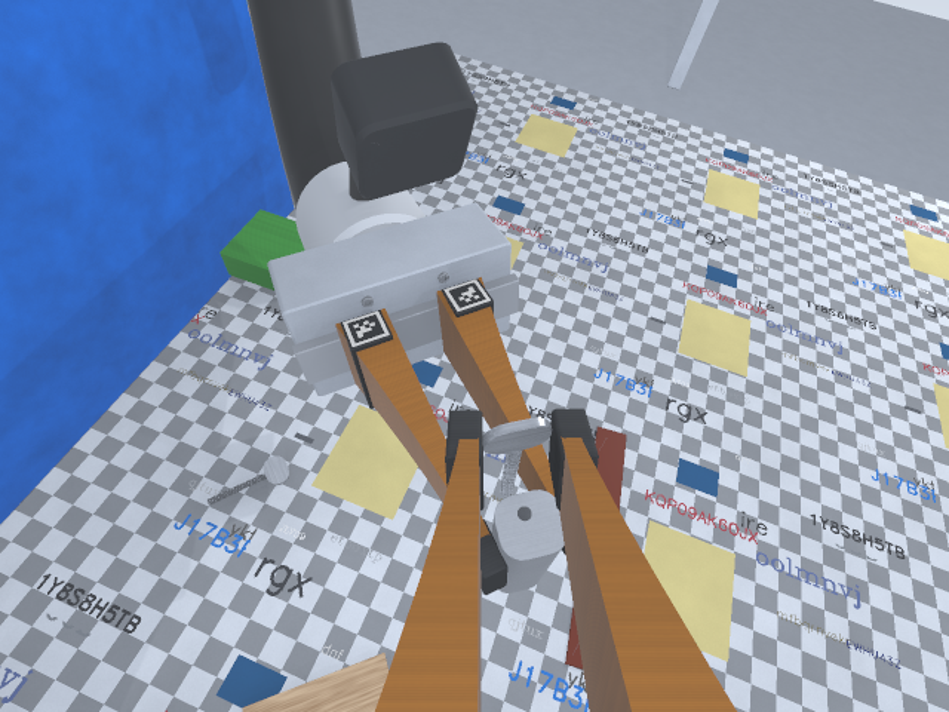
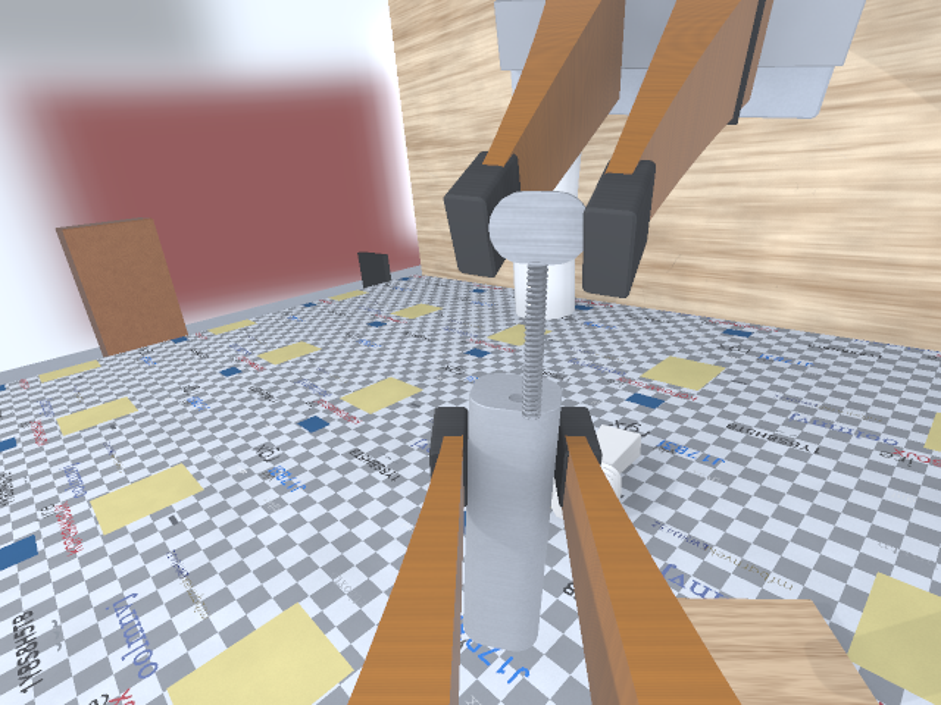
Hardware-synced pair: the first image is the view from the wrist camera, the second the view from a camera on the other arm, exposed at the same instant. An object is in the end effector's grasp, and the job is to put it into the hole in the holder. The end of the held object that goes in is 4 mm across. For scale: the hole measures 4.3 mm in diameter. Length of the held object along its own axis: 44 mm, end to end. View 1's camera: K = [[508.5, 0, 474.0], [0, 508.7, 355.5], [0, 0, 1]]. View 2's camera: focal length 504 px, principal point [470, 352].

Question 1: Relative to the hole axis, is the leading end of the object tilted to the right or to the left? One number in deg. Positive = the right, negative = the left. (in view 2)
2
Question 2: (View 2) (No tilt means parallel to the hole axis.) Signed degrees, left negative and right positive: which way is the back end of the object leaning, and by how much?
-2°
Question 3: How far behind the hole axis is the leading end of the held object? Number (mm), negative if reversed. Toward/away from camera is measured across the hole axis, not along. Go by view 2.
-8.2
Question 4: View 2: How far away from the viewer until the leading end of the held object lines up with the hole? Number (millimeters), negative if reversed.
8.2
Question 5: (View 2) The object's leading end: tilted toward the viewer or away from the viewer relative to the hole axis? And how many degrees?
Away, 2 degrees
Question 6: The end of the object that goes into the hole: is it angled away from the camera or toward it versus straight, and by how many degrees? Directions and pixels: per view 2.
Away from the camera, 2°
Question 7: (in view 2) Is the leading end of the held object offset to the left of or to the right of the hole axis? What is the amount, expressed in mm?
Right, 2.9 mm
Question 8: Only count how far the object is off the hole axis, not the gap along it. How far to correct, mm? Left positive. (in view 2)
2.9 mm
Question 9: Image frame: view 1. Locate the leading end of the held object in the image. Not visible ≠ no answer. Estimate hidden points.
[506, 490]
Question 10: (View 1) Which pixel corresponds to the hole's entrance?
[524, 513]
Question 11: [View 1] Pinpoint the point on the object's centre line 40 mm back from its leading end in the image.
[518, 432]
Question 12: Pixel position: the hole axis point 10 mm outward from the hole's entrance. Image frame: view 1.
[527, 504]
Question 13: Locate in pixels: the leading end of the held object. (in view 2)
[531, 415]
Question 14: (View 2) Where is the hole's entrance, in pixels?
[518, 397]
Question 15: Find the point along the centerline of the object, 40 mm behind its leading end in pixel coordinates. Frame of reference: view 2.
[540, 213]
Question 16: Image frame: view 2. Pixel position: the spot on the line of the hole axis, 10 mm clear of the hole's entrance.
[521, 355]
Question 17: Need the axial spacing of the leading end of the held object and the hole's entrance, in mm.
0.2 mm
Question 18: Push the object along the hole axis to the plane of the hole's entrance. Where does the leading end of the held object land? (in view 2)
[531, 416]
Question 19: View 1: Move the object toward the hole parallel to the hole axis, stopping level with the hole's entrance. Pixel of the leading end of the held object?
[506, 490]
